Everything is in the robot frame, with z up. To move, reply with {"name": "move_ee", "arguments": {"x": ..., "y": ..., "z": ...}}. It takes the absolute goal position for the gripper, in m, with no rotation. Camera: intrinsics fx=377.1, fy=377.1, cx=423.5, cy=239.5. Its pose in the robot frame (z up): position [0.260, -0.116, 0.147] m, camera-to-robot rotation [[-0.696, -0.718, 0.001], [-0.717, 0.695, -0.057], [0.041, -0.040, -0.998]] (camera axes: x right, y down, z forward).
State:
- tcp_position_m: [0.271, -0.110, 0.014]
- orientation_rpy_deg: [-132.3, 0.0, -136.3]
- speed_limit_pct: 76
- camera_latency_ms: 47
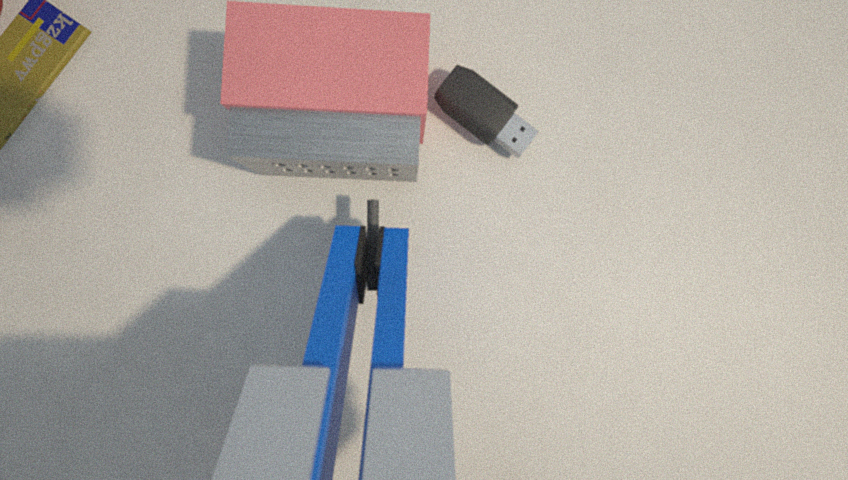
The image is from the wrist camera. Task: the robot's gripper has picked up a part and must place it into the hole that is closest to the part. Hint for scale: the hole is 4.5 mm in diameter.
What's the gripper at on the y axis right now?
-0.110 m
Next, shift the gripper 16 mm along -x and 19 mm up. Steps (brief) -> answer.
Now at [0.271, -0.110, 0.014]
Move by [-0.016, 0.000, 0.019]
x: 0.271 - 0.016 = 0.255
y: -0.110 + 0.000 = -0.110
z: 0.014 + 0.019 = 0.033
Answer: {"name": "move_ee", "arguments": {"x": 0.255, "y": -0.110, "z": 0.033}}
